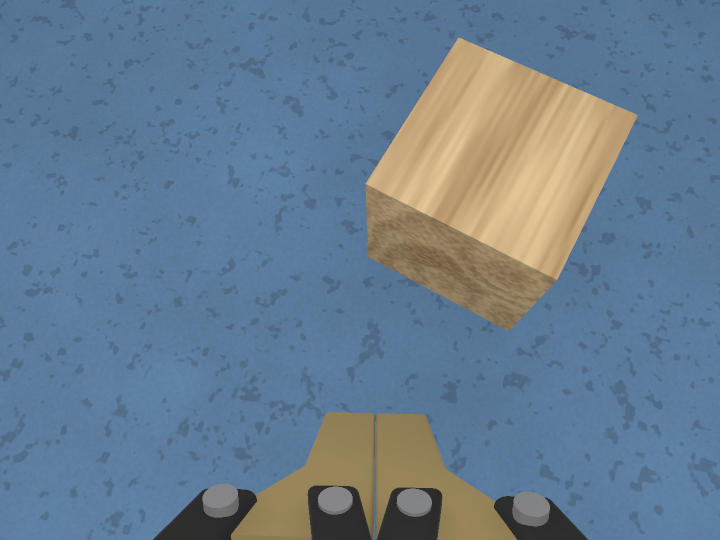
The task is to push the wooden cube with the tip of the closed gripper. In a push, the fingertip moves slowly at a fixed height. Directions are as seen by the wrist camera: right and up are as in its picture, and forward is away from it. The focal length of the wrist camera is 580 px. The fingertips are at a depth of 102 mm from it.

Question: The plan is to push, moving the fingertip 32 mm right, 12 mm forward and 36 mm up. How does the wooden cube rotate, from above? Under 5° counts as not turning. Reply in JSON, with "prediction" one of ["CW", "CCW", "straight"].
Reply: {"prediction": "CCW"}
